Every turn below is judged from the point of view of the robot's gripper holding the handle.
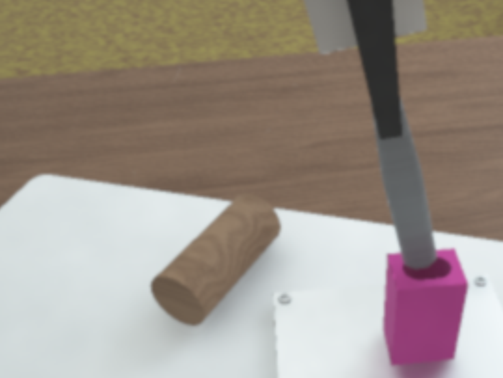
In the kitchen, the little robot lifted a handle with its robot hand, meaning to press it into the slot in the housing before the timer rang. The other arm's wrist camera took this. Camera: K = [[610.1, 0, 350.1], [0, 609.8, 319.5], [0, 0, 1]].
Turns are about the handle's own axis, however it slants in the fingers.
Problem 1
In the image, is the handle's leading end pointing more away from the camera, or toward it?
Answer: away
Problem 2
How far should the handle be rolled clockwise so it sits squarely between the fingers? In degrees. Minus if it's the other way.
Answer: 0
